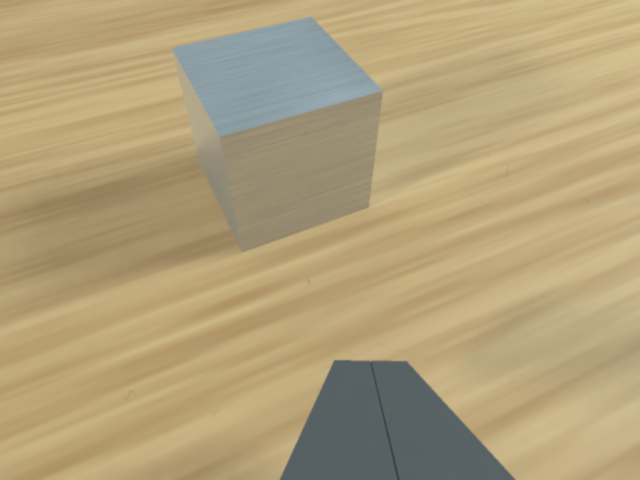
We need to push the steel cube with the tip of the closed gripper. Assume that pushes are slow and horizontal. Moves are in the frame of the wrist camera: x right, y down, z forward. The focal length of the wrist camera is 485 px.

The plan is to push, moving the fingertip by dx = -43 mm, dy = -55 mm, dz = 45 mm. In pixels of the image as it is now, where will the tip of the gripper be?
(208, 153)

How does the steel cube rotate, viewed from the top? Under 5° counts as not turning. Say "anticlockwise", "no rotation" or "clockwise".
clockwise

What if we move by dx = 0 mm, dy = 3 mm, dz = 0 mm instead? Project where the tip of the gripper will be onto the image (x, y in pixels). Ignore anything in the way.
(368, 401)

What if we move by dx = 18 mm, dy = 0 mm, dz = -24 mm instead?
(501, 433)

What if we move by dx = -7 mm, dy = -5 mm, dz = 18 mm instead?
(332, 343)

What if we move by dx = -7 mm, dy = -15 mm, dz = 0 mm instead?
(332, 309)
